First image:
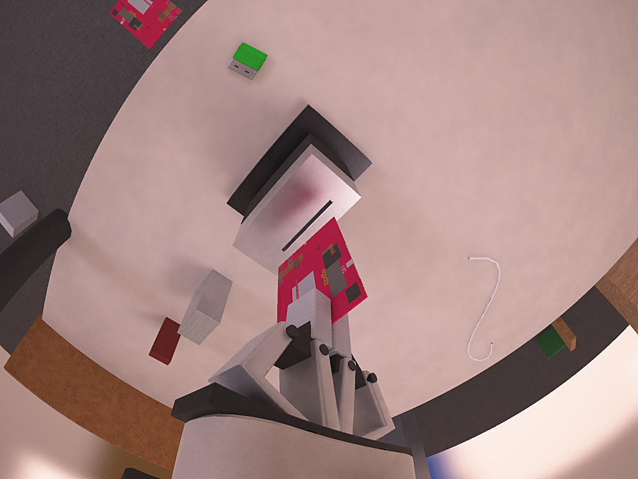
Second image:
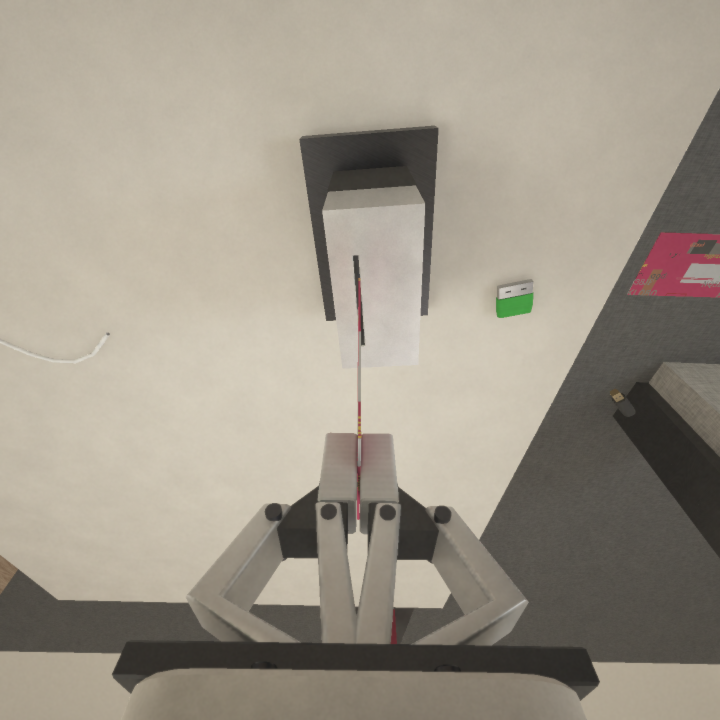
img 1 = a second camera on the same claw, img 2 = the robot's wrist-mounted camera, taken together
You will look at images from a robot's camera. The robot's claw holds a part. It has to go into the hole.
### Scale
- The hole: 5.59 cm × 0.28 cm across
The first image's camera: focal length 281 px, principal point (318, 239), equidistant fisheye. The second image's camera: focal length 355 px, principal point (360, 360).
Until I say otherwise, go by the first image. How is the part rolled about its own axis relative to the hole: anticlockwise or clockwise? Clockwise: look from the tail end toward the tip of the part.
clockwise
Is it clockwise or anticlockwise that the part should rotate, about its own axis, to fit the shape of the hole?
anticlockwise
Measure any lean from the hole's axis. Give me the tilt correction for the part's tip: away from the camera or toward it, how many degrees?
Toward the camera, 4°
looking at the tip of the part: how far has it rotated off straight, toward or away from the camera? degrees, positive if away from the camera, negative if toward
+4°
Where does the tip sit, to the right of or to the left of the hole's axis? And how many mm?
left, 0.4 mm
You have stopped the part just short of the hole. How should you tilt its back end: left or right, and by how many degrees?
Left, 4°
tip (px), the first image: (305, 243)
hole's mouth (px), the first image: (305, 227)
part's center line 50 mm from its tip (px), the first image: (311, 285)
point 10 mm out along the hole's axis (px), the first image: (306, 234)
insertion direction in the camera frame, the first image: [-0.04, -0.51, 0.86]
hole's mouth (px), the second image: (359, 304)
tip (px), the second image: (358, 324)
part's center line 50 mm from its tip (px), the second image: (358, 401)
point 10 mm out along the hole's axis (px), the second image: (359, 314)
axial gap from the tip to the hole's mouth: 21.8 mm
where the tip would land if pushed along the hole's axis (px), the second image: (359, 303)
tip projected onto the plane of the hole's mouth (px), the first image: (305, 228)
